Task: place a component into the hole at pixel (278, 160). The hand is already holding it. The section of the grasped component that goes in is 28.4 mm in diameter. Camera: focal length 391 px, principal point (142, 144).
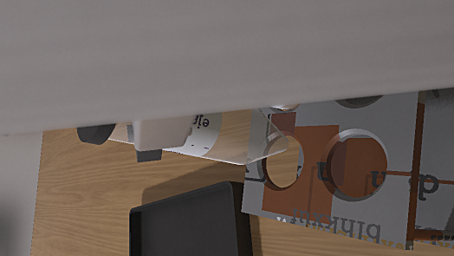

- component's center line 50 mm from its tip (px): (202, 125)
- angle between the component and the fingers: 61°
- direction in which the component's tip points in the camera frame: [0.88, 0.17, 0.45]
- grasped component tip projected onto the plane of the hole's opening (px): (308, 149)

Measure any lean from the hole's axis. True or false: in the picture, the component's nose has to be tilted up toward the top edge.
True

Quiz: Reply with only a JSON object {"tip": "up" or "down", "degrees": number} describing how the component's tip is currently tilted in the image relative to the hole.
{"tip": "down", "degrees": 2}

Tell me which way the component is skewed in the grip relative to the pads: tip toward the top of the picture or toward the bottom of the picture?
down

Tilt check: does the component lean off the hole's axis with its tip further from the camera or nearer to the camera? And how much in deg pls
nearer, 1°

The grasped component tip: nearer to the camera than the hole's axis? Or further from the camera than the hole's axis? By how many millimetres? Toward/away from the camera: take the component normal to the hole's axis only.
nearer, 18 mm

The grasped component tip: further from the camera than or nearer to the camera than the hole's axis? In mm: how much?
nearer, 18 mm
